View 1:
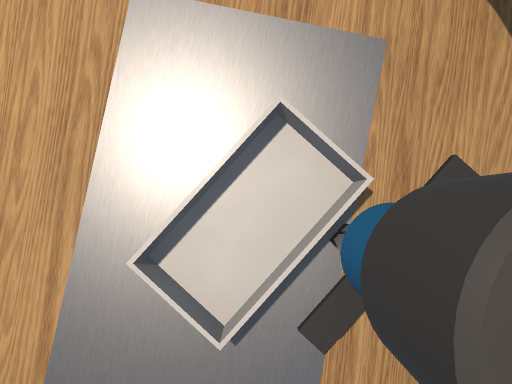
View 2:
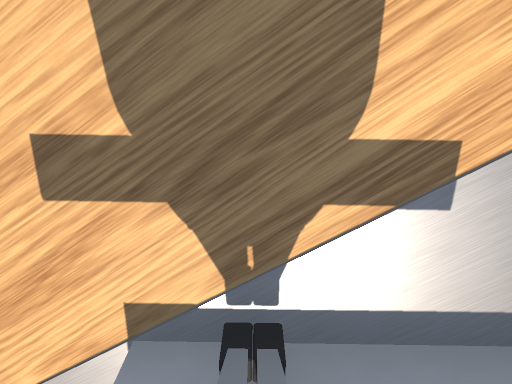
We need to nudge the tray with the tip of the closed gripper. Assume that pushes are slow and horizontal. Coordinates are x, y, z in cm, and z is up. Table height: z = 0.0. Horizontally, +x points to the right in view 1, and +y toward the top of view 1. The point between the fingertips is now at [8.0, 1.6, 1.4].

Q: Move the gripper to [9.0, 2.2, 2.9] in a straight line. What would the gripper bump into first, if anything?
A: Nothing
